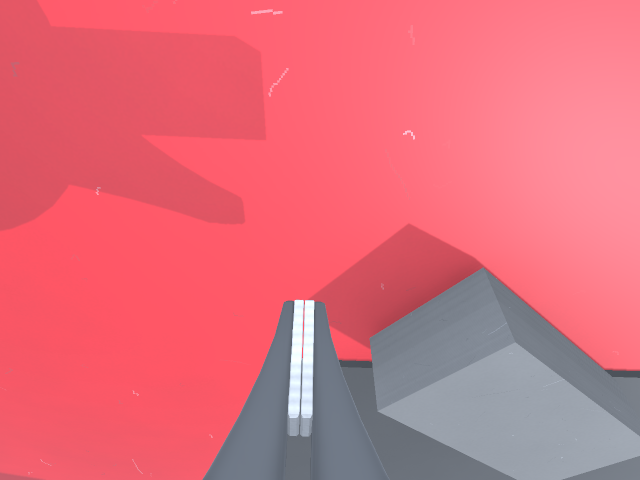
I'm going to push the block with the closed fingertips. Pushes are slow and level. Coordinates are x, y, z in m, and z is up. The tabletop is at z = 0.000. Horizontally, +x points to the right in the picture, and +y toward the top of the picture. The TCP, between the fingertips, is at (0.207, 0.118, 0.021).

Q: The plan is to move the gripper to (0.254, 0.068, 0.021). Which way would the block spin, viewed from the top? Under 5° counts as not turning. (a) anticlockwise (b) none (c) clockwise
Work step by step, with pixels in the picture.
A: The push goes from (304, 310) to (457, 416).
In the picture, it goes mostly right.
The center of mass is at (512, 393). Projected to the push's height, it's at (521, 417).
The push's line passes below the center of mass.
Pushing right, below the center of mass, turns it counterclockwise.
Answer: a
